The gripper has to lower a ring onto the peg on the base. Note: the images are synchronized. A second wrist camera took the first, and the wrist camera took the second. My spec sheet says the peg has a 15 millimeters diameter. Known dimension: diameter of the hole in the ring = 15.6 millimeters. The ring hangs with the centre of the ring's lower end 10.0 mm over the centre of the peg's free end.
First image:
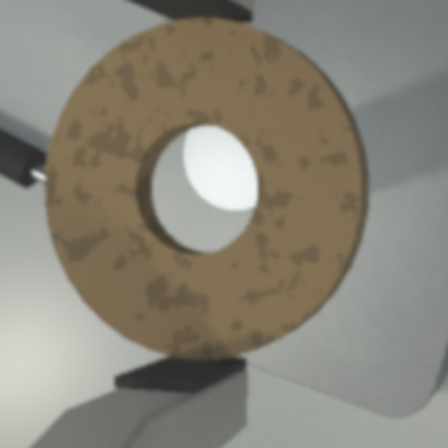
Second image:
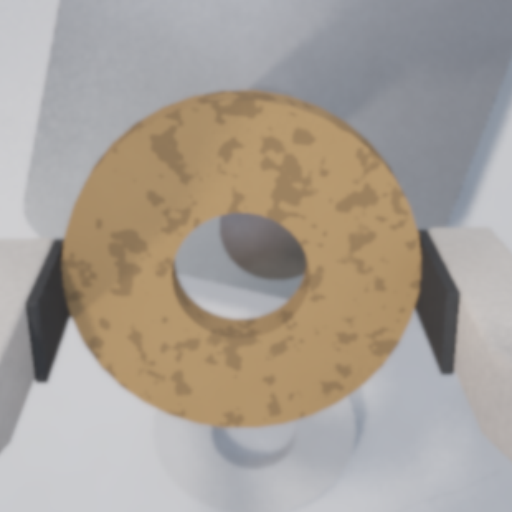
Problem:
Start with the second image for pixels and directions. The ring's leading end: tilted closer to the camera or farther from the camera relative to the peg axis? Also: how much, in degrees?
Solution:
0.0°
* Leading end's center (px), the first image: (209, 189)
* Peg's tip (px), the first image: (236, 153)
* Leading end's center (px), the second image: (240, 259)
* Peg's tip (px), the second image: (278, 226)
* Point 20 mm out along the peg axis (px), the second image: (286, 294)
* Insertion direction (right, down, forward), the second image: [0.02, -0.42, 0.91]
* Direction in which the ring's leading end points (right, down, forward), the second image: [0.02, -0.42, 0.91]
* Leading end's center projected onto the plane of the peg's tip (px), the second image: (239, 229)
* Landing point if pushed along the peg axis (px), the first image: (236, 189)
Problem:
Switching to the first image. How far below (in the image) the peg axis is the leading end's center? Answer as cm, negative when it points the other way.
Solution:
0.49
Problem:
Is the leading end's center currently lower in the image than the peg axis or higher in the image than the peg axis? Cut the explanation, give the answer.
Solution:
Lower
